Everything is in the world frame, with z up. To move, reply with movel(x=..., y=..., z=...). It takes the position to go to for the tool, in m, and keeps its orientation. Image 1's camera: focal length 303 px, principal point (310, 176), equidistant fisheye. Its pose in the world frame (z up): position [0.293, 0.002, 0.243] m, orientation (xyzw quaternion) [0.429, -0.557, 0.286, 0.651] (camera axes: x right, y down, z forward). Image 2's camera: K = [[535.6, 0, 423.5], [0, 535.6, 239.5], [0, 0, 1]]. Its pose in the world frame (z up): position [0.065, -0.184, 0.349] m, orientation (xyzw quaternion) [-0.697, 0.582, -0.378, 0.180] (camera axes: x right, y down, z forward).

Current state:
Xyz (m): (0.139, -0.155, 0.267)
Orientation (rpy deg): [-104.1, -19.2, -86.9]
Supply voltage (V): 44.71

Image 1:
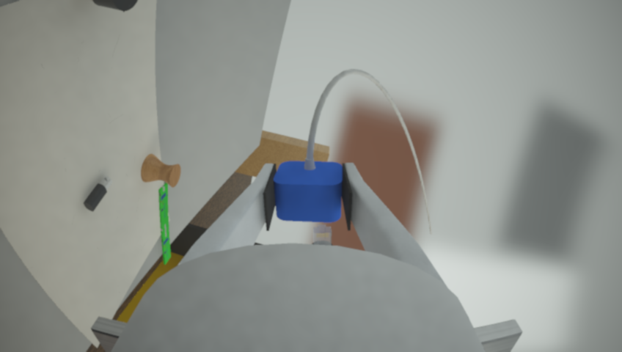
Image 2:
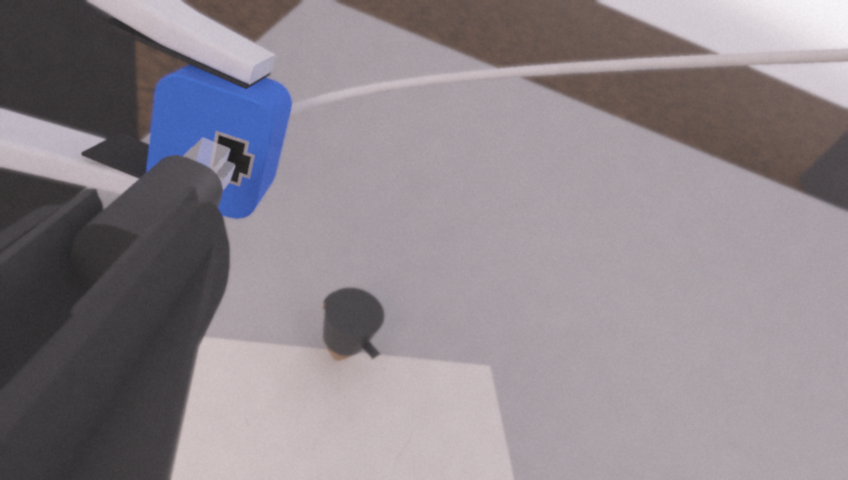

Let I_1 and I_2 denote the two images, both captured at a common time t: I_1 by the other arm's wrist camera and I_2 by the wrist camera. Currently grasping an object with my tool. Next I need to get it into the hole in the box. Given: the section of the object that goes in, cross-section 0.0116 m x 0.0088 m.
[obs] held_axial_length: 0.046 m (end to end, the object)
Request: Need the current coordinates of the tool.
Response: (0.139, -0.155, 0.267)

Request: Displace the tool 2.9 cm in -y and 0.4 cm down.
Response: movel(x=0.139, y=-0.184, z=0.263)
